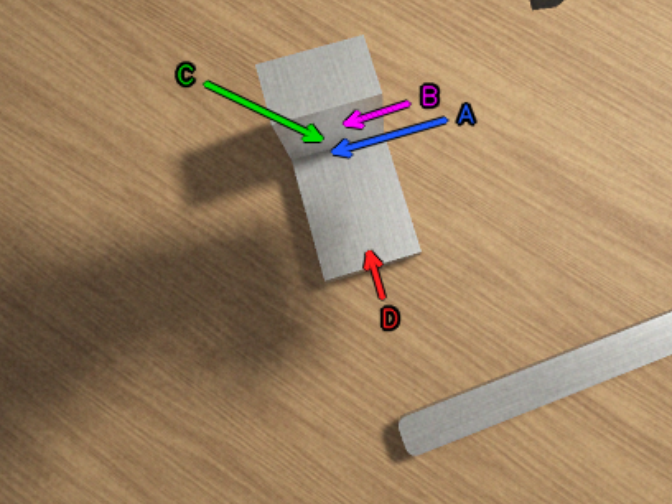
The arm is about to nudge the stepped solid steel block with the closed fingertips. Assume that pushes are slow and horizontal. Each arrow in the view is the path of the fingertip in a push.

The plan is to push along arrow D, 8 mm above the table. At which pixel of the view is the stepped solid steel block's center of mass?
(335, 138)

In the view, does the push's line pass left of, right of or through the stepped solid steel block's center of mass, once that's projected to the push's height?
Through it

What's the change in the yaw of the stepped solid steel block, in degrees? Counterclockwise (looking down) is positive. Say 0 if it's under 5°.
0
